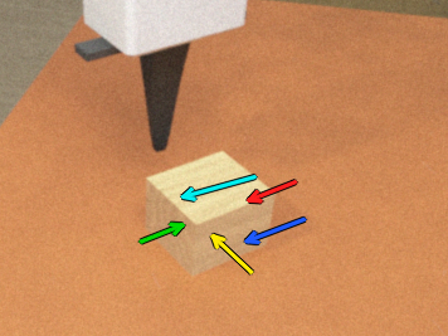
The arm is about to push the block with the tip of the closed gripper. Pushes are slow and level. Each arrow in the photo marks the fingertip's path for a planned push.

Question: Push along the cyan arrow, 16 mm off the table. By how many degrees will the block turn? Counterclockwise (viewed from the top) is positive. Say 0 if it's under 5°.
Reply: 40
